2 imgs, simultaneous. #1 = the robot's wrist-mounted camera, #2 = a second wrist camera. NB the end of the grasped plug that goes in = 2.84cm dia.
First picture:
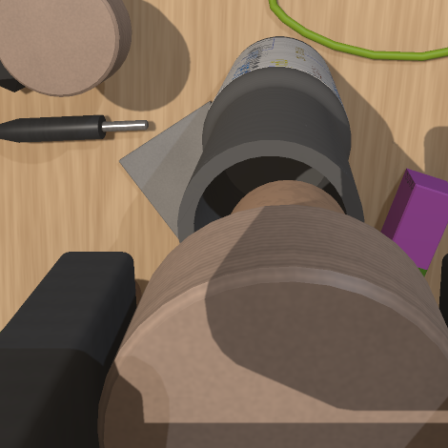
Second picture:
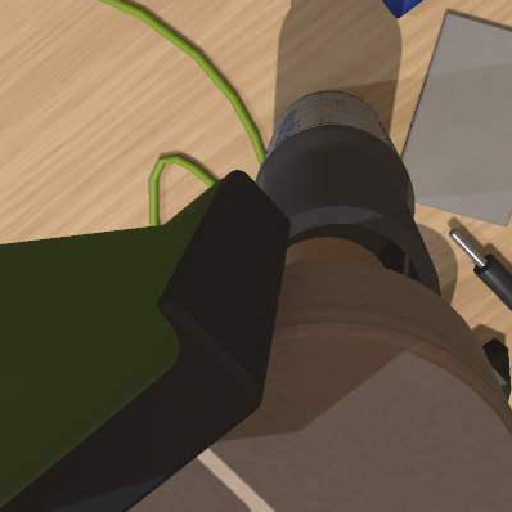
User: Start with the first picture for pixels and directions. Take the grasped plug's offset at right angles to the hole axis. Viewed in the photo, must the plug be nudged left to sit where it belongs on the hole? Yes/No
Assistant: Yes
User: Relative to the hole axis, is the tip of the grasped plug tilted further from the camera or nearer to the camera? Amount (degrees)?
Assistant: 0°
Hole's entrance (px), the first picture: (271, 229)
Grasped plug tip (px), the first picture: (287, 238)
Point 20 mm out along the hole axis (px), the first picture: (266, 293)
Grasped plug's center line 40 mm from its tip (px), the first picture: (287, 423)
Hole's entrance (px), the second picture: (338, 303)
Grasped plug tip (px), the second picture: (326, 301)
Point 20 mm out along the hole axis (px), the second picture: (342, 374)
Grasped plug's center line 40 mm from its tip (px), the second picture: (329, 499)
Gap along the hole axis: 3.5 mm
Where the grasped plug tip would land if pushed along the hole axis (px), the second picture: (326, 291)
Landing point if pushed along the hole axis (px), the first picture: (287, 228)
